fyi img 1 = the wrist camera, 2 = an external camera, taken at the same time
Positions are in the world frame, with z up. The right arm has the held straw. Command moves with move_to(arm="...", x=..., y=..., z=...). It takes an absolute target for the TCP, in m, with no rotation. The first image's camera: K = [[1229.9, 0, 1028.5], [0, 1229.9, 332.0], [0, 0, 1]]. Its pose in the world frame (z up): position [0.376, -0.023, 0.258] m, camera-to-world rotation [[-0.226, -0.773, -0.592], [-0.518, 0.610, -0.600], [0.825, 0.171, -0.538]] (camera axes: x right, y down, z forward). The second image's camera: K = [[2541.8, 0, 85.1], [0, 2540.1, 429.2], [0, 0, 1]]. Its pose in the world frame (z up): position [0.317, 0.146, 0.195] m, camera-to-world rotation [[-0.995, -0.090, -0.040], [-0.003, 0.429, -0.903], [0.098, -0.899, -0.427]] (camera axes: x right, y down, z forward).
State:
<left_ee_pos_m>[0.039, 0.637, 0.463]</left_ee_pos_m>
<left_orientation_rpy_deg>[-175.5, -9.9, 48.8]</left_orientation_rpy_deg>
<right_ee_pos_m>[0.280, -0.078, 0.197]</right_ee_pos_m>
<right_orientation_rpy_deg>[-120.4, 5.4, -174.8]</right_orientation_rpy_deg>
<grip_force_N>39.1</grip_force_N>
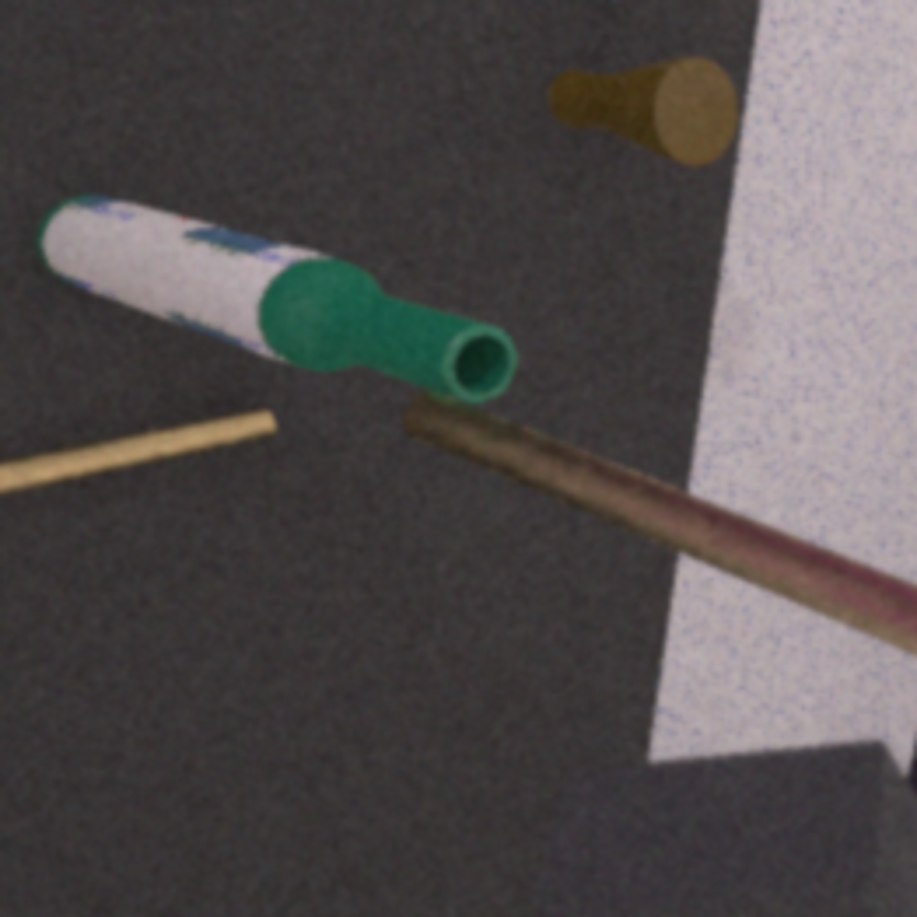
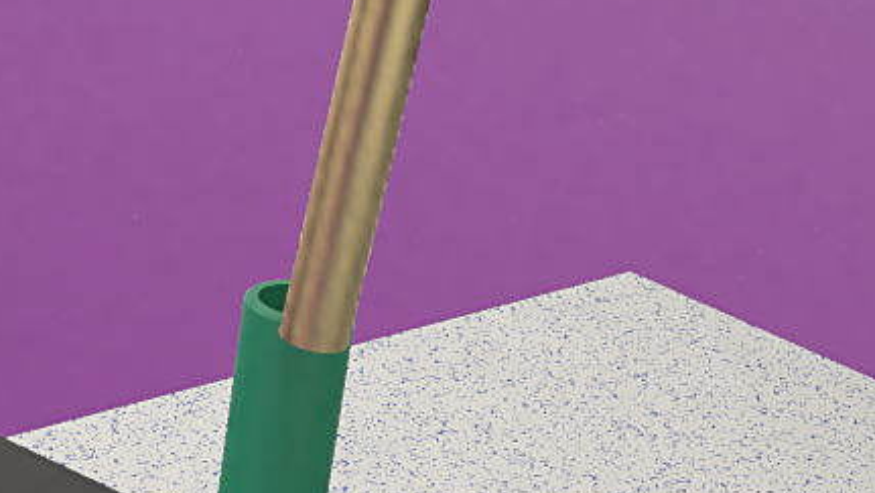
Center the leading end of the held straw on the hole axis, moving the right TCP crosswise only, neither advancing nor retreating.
move_to(arm="right", x=0.280, y=-0.088, z=0.197)
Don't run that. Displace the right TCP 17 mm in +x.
move_to(arm="right", x=0.297, y=-0.078, z=0.197)
